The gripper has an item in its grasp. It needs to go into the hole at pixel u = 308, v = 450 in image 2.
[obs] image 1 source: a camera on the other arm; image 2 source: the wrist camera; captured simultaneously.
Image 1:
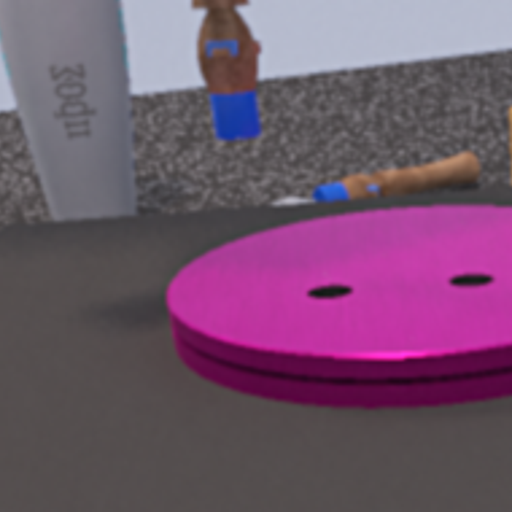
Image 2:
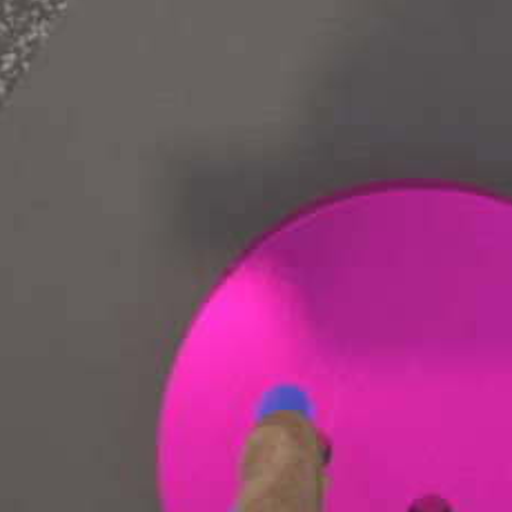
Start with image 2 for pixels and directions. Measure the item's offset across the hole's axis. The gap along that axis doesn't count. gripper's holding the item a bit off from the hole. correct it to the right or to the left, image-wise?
to the right
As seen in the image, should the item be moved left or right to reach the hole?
Right
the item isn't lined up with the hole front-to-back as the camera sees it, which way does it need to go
back, away from the camera
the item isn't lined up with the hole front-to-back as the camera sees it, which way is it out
forward, toward the camera
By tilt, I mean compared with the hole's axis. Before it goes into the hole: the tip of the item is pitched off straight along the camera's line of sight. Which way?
Away from the lens
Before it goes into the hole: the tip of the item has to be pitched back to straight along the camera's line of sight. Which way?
Toward the lens
